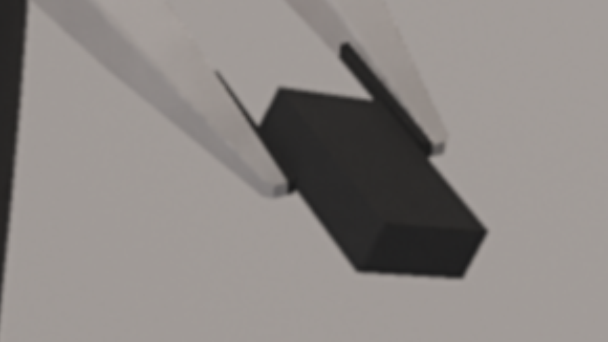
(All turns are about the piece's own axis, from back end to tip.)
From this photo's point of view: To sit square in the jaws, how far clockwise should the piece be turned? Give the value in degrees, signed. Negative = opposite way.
-23
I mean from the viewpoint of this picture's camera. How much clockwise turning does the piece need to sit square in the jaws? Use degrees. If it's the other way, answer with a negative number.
-23
